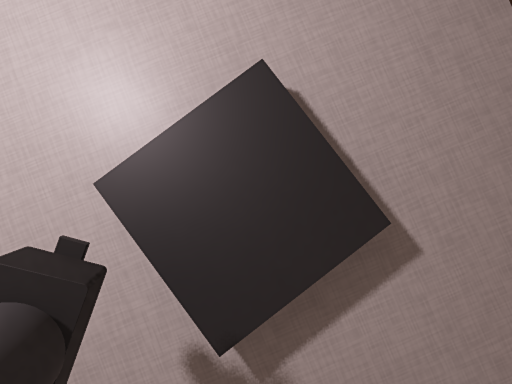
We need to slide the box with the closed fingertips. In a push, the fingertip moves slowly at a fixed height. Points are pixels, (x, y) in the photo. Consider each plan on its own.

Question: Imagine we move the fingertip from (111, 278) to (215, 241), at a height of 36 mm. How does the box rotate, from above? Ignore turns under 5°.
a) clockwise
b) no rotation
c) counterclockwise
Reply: c

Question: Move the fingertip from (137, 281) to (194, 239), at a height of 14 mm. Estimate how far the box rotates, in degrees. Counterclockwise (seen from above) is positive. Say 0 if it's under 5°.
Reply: 0

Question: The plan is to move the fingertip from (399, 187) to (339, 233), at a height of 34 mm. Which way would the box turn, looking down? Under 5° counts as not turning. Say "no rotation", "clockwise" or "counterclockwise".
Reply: clockwise
